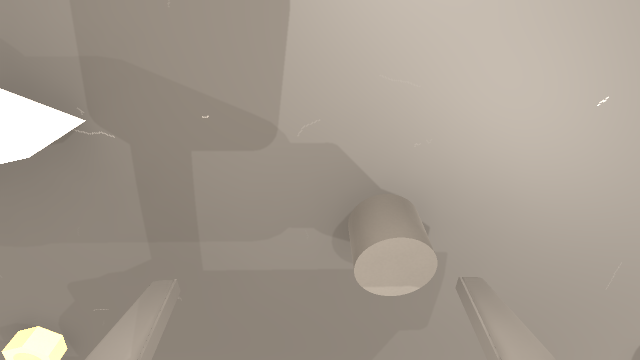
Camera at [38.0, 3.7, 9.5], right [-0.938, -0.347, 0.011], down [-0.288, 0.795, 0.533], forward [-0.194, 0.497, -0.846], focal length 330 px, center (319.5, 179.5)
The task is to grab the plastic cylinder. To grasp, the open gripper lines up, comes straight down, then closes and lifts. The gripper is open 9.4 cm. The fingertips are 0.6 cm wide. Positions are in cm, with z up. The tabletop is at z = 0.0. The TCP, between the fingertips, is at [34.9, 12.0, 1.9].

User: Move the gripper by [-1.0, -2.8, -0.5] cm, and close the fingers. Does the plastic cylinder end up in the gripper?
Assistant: No.
